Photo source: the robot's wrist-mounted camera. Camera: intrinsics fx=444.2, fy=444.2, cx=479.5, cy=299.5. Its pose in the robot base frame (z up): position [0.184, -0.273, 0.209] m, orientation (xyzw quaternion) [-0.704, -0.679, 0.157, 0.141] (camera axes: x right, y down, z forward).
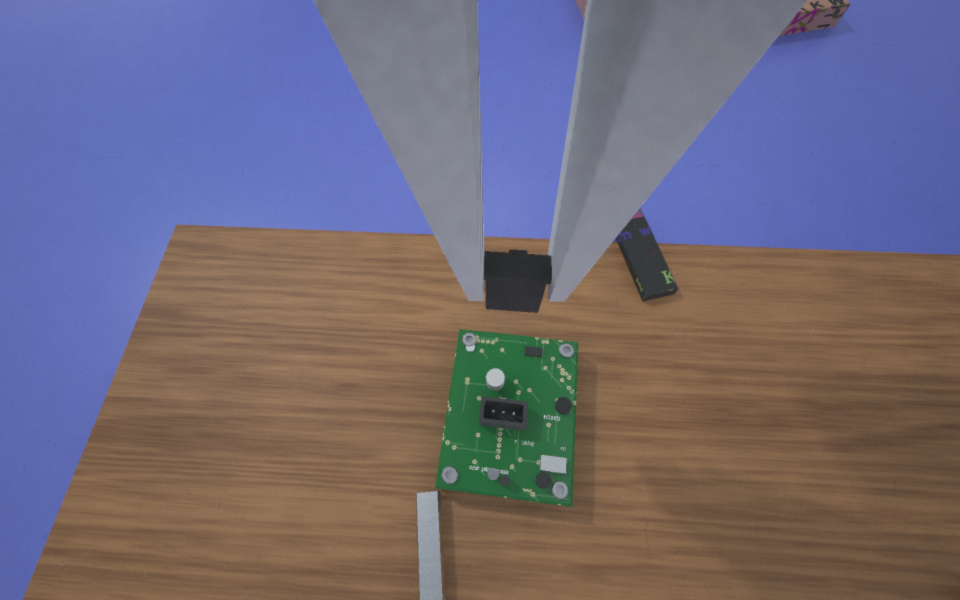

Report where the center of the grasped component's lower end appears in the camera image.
[512, 301]

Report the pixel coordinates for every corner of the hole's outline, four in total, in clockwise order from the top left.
[484, 400], [524, 404], [522, 423], [482, 418]

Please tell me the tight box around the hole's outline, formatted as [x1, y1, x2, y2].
[482, 400, 524, 423]

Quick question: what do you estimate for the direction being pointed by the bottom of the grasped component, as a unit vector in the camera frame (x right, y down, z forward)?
[0.01, 0.41, 0.91]

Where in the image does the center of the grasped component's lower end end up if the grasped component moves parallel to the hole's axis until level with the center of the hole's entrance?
[506, 361]

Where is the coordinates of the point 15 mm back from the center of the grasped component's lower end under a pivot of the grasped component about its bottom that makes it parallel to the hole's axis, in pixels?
[514, 277]

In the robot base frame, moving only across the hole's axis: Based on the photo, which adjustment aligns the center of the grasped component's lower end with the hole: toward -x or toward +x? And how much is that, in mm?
+x, 20.8 mm

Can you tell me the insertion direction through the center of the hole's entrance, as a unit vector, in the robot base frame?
[0.00, 0.00, -1.00]

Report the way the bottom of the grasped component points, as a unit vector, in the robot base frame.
[-0.01, -0.02, -1.00]

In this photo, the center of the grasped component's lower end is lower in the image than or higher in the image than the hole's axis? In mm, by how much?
higher, 20.8 mm

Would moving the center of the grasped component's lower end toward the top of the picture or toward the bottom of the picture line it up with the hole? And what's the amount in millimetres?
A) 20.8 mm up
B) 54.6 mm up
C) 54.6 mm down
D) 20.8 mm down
D

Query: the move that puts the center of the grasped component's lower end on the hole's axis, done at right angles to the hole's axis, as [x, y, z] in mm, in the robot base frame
[20.8, -2.5, 0.0]

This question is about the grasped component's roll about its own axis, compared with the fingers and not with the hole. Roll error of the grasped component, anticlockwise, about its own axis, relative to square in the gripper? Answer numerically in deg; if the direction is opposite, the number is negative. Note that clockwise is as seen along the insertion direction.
-3

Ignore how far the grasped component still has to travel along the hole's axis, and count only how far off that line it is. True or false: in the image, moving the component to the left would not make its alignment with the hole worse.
True

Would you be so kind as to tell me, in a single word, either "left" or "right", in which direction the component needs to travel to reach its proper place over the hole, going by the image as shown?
left

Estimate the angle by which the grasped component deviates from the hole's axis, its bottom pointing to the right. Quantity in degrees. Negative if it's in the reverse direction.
-1
